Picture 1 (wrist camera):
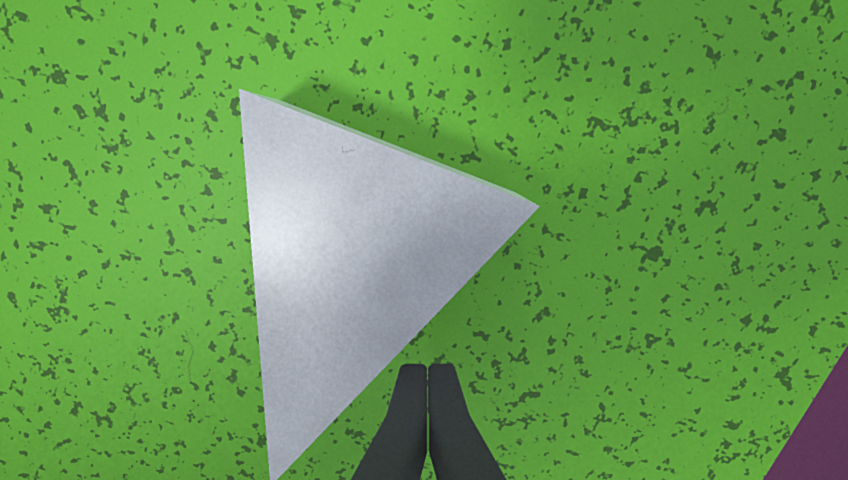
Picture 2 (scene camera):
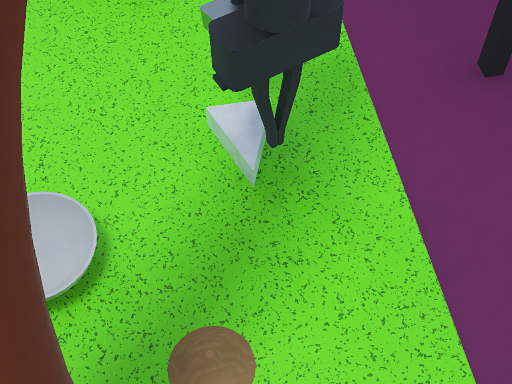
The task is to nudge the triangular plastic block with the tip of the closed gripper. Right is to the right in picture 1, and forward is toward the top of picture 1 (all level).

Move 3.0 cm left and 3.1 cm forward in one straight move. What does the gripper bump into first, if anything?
The triangular plastic block

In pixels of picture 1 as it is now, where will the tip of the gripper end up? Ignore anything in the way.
[314, 275]

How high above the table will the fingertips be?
2.2 cm
